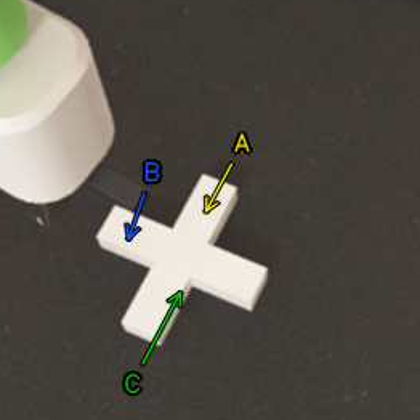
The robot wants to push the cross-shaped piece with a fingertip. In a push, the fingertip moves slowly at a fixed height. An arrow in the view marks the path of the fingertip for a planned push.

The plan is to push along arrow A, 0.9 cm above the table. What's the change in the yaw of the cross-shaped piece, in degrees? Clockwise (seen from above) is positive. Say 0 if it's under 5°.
0
